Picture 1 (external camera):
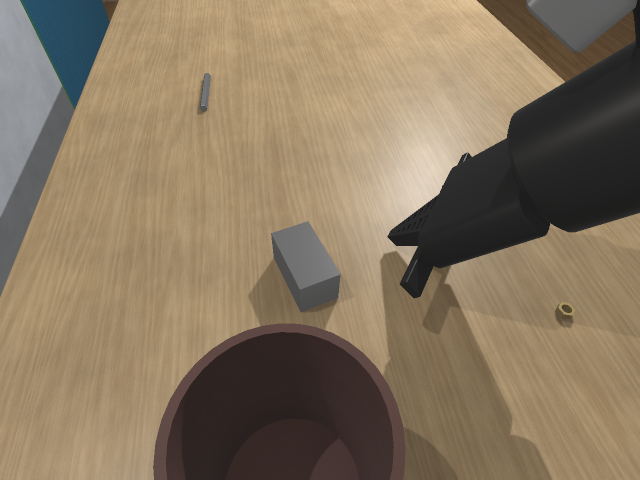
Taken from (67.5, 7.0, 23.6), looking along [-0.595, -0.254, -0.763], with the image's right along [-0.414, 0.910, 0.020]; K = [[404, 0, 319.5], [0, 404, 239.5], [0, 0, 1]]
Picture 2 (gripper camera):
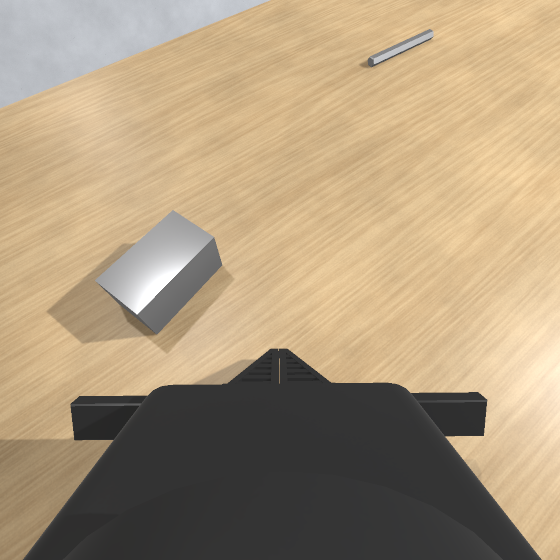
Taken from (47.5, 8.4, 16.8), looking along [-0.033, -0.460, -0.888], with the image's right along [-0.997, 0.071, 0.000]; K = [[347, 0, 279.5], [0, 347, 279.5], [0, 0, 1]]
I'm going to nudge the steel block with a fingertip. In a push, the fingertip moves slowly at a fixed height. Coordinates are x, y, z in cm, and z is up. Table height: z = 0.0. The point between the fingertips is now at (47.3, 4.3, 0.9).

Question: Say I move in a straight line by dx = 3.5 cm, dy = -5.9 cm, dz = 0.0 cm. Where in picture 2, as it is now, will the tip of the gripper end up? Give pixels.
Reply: (205, 255)

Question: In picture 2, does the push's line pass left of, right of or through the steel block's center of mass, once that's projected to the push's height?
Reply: Right of it

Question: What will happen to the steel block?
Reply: It slides, and turns counterclockwise by about 20° (seen from above).
